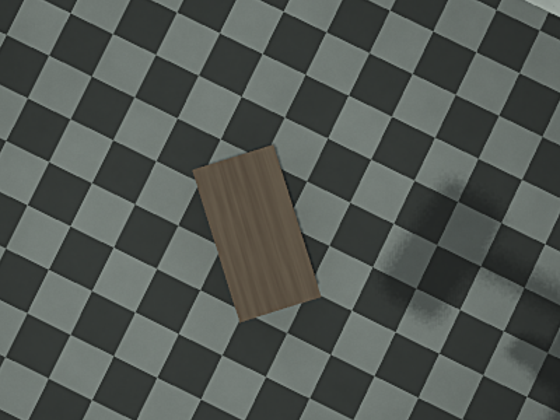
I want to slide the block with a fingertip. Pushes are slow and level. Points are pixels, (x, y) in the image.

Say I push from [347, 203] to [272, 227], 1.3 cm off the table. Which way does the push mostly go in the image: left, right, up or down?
left

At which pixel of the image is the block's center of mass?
[254, 232]

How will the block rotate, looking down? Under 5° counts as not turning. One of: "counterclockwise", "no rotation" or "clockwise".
no rotation
